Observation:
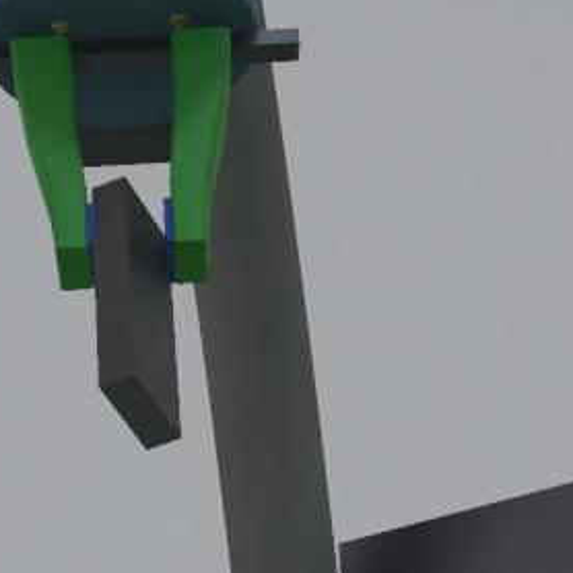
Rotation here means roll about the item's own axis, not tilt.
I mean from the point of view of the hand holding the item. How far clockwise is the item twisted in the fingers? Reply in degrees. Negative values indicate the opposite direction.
23.4
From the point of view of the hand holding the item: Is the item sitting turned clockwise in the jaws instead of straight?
Yes
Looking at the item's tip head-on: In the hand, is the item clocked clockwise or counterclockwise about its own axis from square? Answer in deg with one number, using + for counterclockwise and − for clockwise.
23.4
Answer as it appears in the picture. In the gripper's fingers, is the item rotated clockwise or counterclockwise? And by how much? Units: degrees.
23.4° counterclockwise
